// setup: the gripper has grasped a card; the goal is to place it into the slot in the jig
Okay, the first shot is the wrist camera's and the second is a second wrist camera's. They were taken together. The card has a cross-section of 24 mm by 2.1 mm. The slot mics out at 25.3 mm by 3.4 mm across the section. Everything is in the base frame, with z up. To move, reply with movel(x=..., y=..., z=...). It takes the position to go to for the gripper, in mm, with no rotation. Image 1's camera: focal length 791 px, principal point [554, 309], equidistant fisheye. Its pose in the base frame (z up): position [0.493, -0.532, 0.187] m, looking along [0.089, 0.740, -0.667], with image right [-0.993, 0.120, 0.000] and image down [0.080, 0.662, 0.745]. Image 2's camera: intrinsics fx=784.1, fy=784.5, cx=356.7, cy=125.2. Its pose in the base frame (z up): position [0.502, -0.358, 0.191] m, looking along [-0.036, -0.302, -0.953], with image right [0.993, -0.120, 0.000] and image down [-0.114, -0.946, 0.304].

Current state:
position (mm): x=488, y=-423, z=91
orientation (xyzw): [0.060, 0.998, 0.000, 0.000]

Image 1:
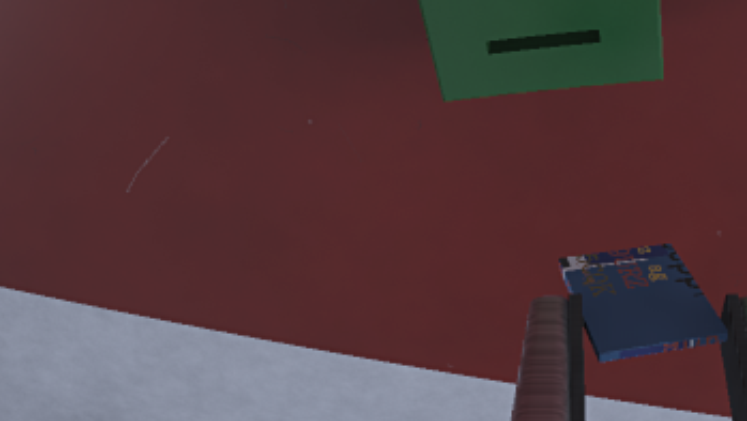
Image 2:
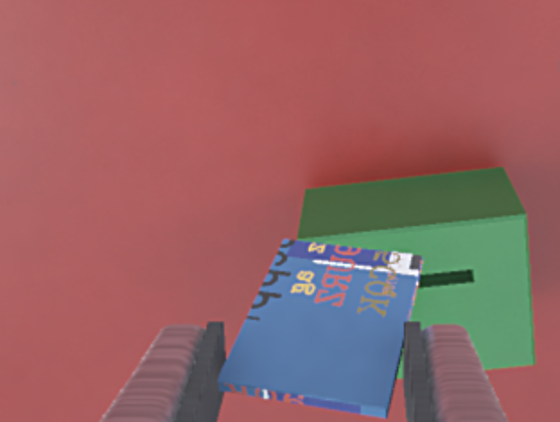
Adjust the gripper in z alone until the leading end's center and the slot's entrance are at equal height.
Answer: movel(x=488, y=-423, z=51)
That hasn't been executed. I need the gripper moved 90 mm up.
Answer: movel(x=488, y=-423, z=181)
